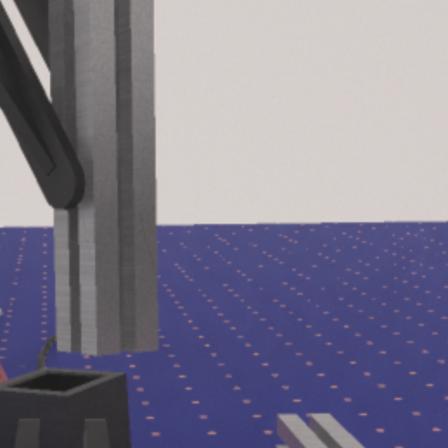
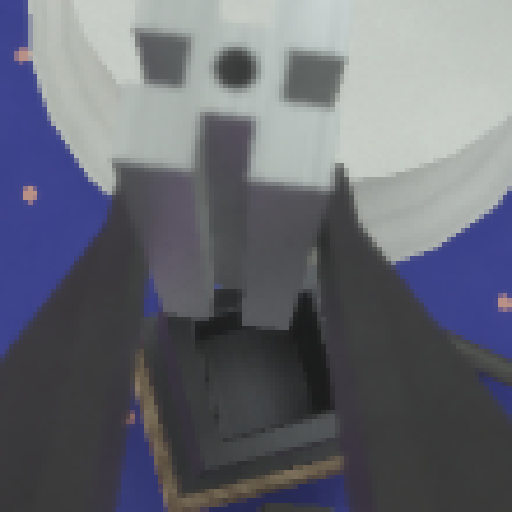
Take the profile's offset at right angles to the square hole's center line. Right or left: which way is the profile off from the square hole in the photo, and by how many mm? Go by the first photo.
Right, 11.3 mm

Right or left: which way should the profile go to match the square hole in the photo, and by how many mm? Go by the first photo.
Left, 11.3 mm

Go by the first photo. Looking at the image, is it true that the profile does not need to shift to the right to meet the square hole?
Yes

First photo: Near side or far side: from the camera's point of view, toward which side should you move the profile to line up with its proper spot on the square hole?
Far side

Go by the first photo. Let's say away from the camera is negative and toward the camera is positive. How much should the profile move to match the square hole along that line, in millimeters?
-5.7 mm

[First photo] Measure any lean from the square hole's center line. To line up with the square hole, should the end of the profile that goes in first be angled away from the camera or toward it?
away

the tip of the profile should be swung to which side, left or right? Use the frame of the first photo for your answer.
right

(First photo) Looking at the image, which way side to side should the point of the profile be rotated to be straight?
Right

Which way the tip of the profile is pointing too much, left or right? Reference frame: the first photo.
It points too much to the left.
